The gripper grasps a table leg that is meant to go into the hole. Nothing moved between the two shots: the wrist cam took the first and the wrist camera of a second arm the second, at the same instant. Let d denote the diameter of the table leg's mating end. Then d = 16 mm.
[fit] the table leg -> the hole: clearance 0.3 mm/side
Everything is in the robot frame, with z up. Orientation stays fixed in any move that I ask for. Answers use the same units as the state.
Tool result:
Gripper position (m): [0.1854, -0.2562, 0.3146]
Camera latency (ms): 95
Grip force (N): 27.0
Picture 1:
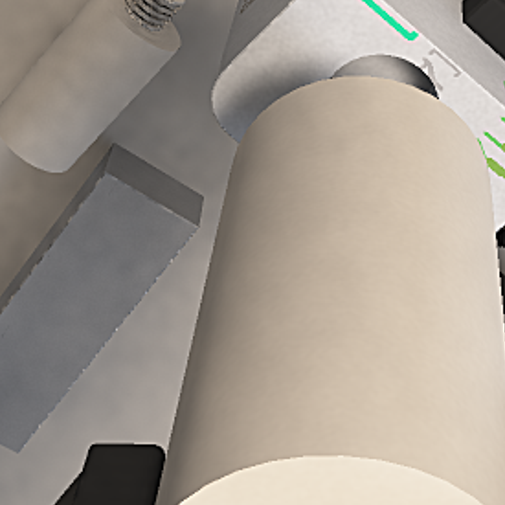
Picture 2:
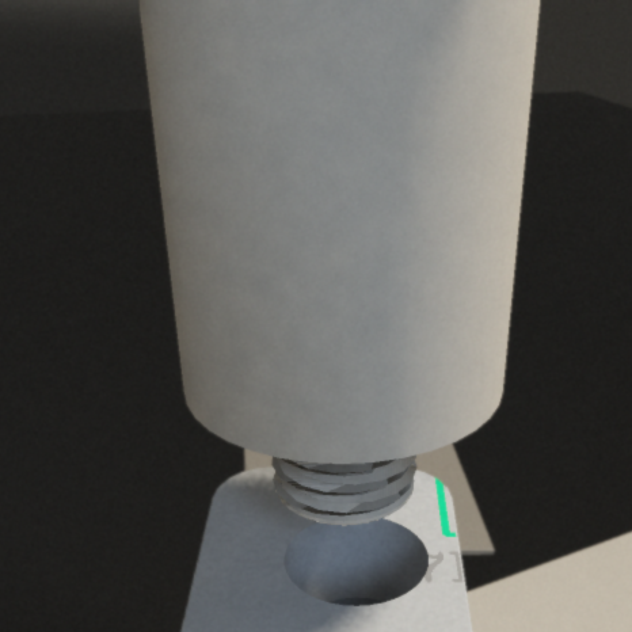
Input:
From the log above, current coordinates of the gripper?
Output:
[0.1854, -0.2562, 0.3146]

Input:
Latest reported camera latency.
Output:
95 ms
